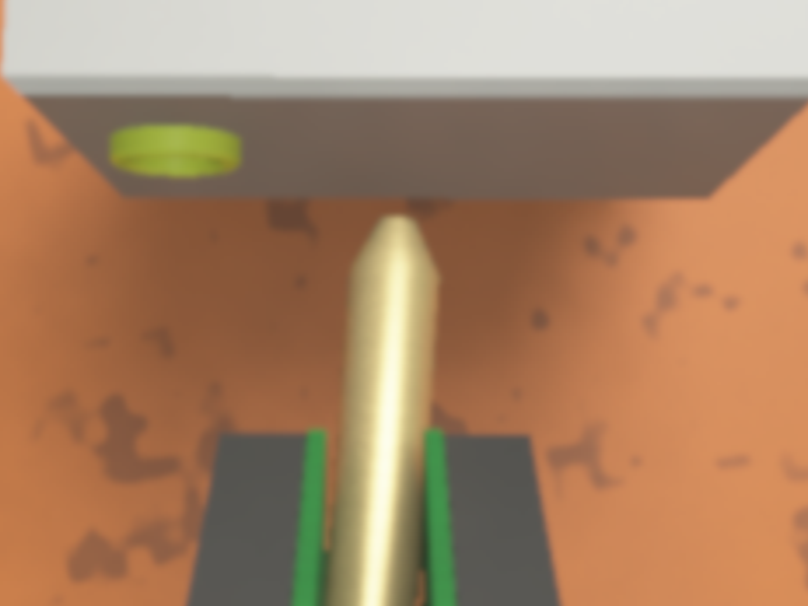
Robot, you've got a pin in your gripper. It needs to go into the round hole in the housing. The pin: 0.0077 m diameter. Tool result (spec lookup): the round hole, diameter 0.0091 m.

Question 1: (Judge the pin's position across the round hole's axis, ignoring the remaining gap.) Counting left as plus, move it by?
20 mm
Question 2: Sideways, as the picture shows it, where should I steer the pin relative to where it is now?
Further left
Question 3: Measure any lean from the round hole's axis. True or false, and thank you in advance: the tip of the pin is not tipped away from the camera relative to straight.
False
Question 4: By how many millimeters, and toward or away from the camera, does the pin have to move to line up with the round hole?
18 mm away from the camera.
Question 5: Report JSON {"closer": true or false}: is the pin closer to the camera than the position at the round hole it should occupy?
{"closer": true}
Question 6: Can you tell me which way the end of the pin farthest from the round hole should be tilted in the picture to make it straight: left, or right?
Right
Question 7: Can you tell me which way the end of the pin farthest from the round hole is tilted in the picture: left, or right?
Left
